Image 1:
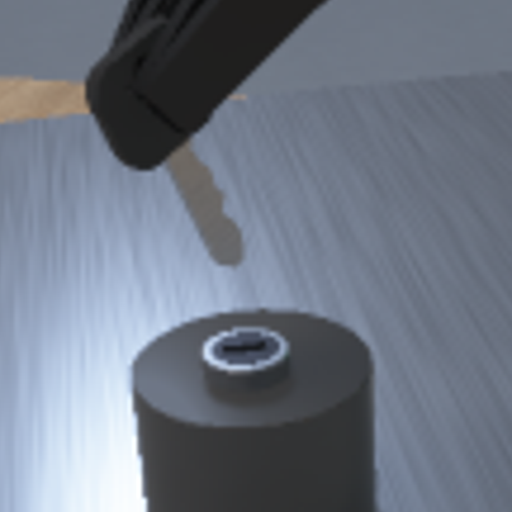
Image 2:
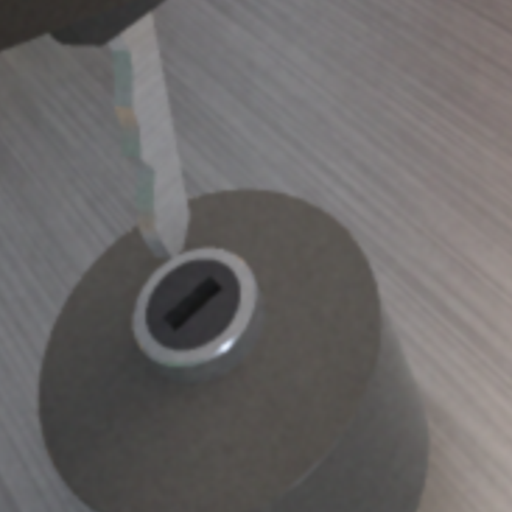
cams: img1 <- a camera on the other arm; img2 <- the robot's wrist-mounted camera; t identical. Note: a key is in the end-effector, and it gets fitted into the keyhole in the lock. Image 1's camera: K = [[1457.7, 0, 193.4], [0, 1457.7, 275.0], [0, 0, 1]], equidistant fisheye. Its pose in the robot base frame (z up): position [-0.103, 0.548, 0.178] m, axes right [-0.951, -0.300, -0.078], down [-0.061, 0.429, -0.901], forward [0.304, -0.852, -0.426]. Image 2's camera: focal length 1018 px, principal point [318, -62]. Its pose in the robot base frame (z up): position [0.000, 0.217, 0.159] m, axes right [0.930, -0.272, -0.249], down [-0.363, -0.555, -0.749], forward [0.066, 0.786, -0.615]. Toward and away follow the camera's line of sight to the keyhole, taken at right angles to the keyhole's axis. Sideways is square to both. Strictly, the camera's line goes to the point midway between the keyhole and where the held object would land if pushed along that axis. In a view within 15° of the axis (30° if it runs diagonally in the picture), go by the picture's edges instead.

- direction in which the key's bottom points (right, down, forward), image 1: [0.37, 0.70, 0.61]
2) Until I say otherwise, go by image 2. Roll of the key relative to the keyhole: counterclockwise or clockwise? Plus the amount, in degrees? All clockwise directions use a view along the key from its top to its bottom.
31° counterclockwise
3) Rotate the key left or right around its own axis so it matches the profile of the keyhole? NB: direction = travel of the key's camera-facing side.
left
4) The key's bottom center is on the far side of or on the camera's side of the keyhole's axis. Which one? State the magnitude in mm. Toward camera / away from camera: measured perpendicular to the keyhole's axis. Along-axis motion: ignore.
4.6 mm to the camera's side
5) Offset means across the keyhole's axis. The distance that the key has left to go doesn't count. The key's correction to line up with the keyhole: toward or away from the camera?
Away
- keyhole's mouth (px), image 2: [193, 303]
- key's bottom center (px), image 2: [169, 252]
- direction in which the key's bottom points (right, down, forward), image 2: [0.12, 0.95, 0.29]
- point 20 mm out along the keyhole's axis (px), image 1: [238, 257]
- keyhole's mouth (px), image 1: [245, 348]
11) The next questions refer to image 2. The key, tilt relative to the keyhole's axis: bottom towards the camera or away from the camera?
towards
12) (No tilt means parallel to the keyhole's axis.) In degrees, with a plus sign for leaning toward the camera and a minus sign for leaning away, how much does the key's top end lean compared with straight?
-16°
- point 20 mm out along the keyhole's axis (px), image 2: [141, 218]
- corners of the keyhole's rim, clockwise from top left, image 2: [162, 318], [210, 275], [223, 288], [175, 332]
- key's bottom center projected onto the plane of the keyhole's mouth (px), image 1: [241, 337]
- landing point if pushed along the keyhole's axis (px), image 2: [212, 323]
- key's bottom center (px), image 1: [236, 261]
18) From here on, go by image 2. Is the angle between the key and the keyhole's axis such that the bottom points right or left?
left
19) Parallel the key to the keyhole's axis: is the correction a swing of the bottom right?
yes
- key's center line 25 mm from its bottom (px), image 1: [189, 166]
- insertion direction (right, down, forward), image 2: [0.25, 0.75, 0.61]
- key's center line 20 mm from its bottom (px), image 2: [140, 107]
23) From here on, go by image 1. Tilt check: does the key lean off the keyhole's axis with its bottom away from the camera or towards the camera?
away
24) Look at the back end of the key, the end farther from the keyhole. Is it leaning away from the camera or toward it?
Toward it
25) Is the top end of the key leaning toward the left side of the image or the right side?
Left side
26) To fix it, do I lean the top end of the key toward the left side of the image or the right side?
Right side
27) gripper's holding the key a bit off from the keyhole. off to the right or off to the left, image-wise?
to the left
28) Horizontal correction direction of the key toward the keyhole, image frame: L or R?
R
